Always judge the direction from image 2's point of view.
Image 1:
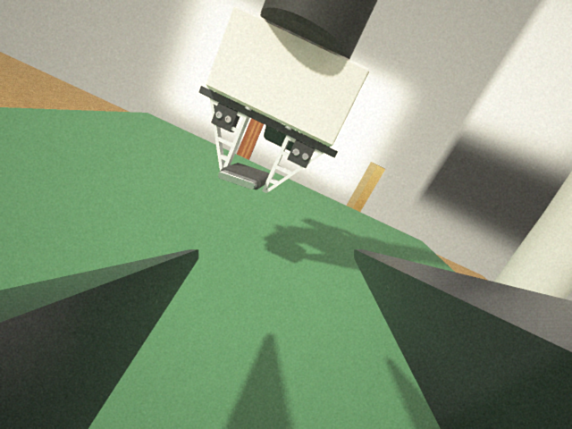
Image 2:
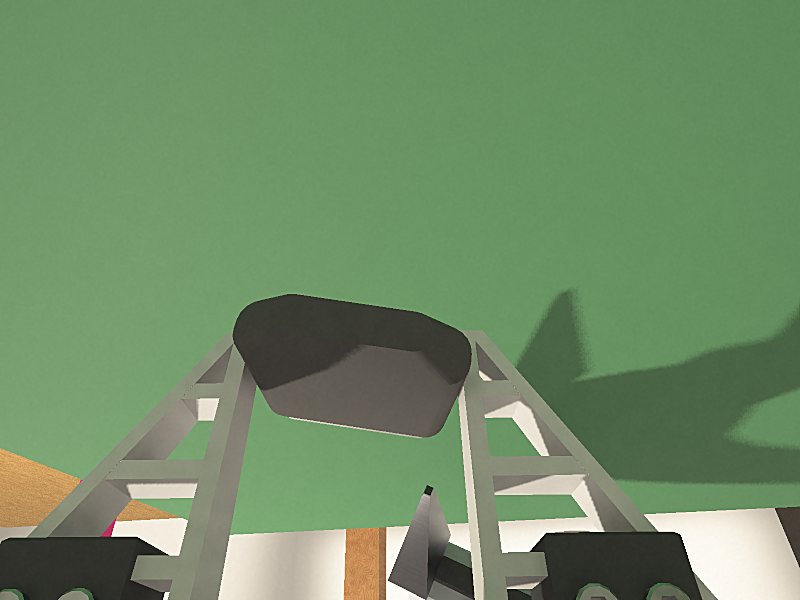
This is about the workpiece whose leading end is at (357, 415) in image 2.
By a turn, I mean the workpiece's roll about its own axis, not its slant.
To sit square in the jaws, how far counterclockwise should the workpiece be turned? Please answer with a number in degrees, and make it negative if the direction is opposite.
8

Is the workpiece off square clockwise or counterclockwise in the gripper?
clockwise
